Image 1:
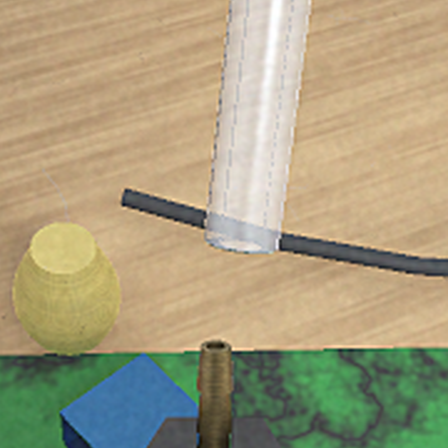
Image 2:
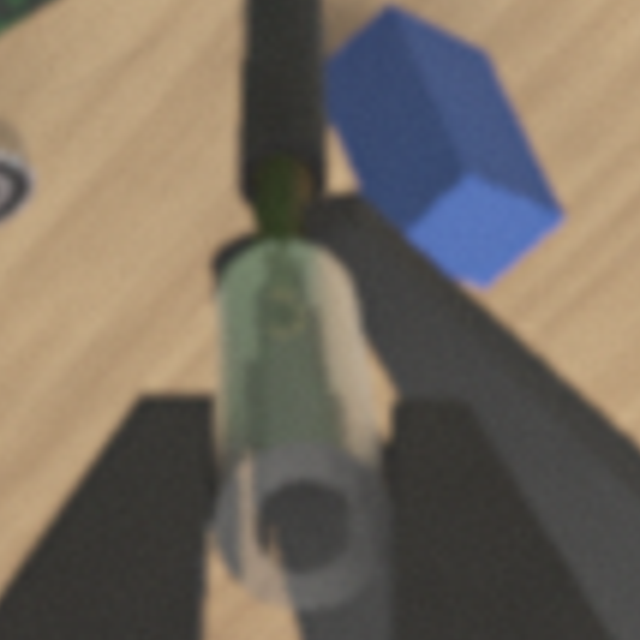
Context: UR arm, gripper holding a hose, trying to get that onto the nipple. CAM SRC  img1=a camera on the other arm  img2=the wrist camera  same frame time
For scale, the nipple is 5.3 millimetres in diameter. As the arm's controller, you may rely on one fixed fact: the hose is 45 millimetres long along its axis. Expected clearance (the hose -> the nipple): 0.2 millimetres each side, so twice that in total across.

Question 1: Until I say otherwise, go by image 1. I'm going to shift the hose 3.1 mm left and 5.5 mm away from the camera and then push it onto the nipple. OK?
No. That move goes the wrong way. Tilt the hose's back end 5.6 deg left and 7.8 deg towards the camera, pivoting on its leading end. Move the hose 3.1 mm left and 5.5 mm towards the camera. Then slide it straight on.
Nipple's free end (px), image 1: (215, 346)
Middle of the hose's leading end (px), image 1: (240, 245)
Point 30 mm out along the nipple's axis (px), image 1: (218, 123)
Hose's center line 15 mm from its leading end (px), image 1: (254, 132)
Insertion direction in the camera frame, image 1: [-0.04, 0.88, 0.47]
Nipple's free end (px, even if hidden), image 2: (281, 313)
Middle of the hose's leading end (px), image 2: (285, 308)
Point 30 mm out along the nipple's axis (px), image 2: (280, 505)
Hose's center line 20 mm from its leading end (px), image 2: (292, 392)
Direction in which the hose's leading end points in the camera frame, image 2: [-0.10, -0.29, 0.95]
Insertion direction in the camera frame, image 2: [-0.07, -0.45, 0.89]
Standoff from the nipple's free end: 12.4 mm
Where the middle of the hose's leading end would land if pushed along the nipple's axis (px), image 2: (285, 238)
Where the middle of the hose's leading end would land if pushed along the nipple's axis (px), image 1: (238, 330)
